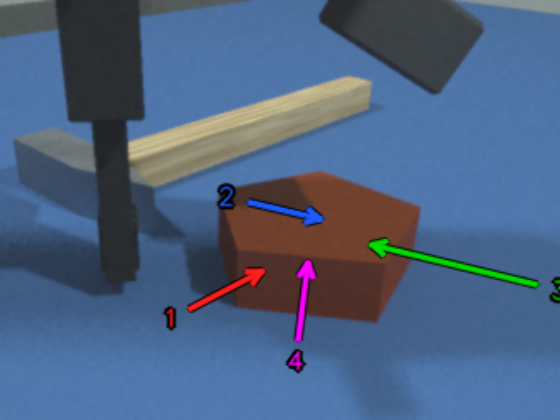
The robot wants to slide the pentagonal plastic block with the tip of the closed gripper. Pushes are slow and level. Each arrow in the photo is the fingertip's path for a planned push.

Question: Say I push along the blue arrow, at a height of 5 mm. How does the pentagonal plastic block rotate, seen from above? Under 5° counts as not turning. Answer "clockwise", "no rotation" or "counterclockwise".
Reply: clockwise
